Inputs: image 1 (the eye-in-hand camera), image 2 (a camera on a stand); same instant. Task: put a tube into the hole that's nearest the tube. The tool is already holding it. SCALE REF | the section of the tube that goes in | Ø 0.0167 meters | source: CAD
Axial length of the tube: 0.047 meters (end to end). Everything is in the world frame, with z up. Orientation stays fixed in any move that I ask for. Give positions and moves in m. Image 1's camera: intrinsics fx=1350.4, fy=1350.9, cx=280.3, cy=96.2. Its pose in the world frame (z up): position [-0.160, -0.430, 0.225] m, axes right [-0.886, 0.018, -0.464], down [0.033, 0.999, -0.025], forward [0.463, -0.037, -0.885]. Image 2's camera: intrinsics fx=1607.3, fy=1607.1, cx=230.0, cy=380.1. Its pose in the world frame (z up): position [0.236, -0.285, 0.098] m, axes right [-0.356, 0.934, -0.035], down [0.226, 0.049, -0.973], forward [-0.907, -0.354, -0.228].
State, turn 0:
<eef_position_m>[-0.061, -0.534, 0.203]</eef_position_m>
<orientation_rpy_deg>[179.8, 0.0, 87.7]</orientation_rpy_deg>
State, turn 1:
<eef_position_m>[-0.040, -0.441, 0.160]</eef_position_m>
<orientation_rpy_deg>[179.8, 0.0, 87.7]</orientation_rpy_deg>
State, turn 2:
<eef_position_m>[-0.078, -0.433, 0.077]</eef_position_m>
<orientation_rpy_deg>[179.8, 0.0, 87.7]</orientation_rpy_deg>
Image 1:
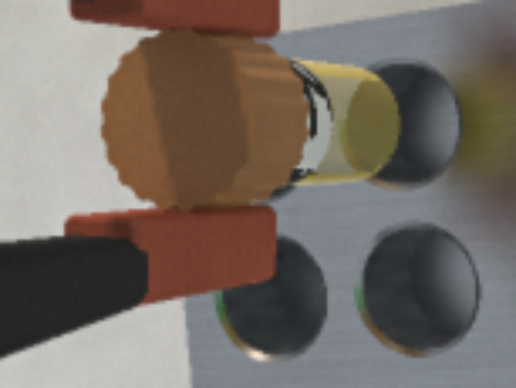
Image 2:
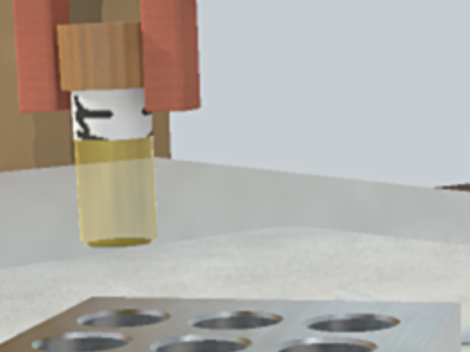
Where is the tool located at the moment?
[-0.078, -0.433, 0.077]

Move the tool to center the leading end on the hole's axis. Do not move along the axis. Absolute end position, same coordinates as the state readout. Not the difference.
[-0.079, -0.433, 0.077]
